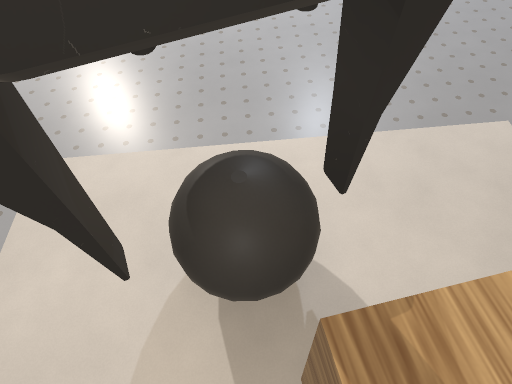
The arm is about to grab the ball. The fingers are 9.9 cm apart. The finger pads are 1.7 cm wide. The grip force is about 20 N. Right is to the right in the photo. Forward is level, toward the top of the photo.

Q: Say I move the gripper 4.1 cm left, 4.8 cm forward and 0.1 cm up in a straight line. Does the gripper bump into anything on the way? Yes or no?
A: No
